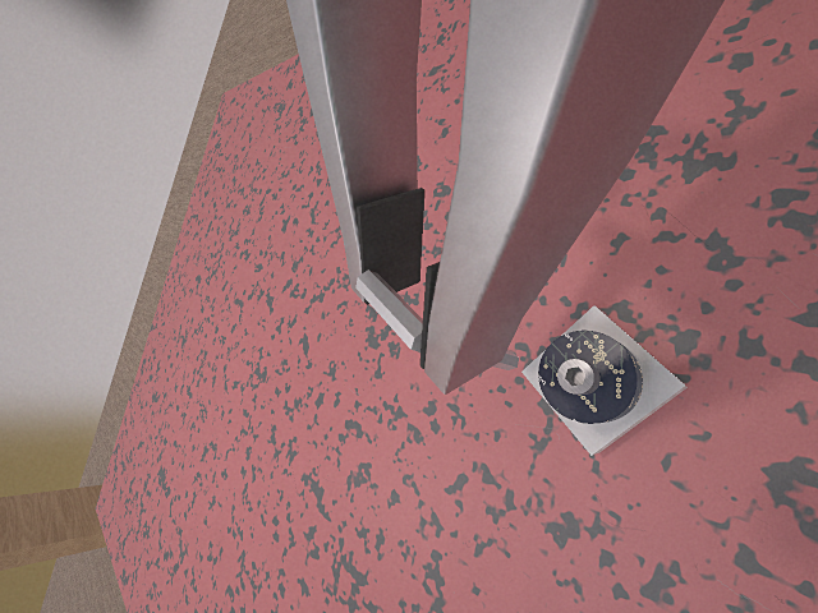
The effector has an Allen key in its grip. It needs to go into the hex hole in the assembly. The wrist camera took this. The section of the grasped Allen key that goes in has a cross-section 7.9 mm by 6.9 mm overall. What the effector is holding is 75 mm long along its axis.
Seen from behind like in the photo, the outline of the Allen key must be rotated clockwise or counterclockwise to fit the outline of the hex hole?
clockwise
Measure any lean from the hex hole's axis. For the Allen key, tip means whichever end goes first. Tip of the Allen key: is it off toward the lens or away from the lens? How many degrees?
Away from the lens, 4°
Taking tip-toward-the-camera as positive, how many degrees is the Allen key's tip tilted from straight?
-4 degrees
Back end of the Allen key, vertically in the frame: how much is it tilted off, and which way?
2°, up
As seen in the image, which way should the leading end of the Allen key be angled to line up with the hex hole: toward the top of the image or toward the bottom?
top
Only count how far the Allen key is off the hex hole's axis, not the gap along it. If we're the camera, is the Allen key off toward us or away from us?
away from us
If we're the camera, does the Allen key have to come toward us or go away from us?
toward us
